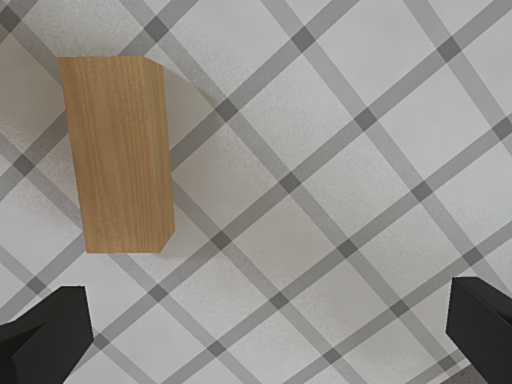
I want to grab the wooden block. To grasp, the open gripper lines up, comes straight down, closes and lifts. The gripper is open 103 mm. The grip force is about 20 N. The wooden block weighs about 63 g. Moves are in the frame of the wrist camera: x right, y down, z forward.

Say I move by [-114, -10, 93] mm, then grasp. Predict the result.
A finger hits the wooden block on the way in.

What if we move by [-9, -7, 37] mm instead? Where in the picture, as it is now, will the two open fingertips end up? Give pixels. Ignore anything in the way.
[113, 262] and [371, 255]
